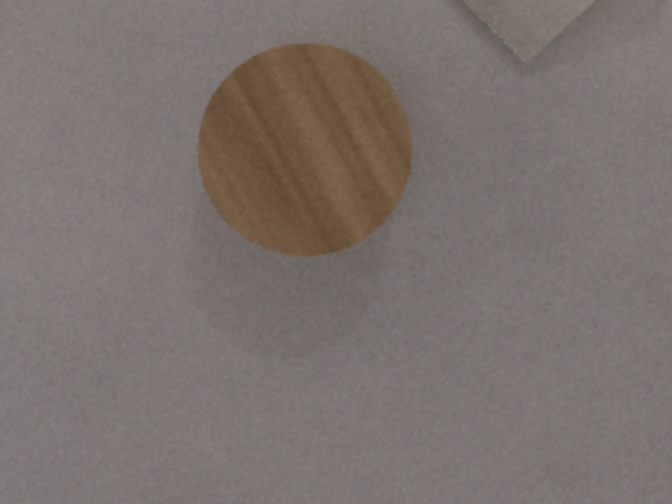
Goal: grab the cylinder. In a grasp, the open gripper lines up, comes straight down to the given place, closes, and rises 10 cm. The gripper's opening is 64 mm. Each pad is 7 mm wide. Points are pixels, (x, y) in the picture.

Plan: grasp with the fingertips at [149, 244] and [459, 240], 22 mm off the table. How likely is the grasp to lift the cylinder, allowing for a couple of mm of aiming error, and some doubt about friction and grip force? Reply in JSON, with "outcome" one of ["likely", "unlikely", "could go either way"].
{"outcome": "unlikely"}
